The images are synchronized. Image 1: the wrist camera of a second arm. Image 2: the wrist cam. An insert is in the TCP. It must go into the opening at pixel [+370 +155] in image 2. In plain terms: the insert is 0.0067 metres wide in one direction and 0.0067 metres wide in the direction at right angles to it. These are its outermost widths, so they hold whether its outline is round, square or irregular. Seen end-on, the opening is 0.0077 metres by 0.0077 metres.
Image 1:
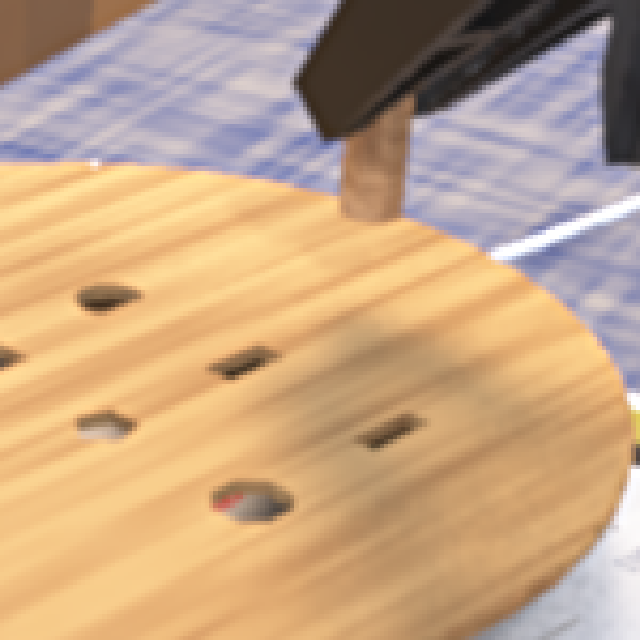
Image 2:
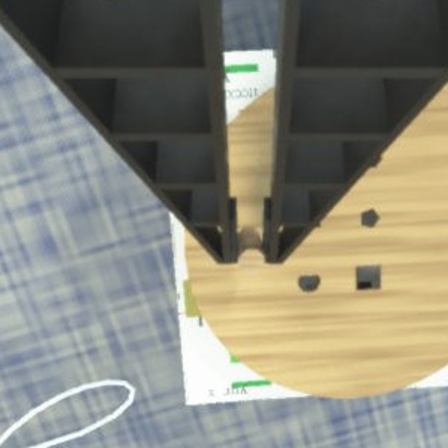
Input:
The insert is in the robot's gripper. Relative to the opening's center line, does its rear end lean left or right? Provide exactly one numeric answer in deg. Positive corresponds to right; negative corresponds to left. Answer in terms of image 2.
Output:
-2
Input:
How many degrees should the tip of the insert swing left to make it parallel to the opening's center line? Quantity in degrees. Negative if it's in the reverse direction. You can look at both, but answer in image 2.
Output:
2
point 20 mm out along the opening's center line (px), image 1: (260, 308)
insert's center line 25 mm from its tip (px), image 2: (251, 259)
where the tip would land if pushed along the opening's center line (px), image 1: (364, 301)
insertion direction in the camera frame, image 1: [-0.04, 0.89, 0.46]
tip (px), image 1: (370, 210)
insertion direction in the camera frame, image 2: [-0.07, -0.34, 0.94]
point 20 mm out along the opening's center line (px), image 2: (386, 165)
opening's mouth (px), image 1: (252, 500)
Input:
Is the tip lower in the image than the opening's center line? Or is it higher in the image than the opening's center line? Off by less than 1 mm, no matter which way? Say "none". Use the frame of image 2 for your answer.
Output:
lower
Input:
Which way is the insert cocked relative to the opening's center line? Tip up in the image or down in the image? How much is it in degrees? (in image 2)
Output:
down, 1°
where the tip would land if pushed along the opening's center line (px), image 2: (246, 229)
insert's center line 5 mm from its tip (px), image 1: (374, 166)
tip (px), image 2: (248, 237)
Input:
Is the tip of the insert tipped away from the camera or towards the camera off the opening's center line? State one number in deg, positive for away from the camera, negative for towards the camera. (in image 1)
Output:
-1
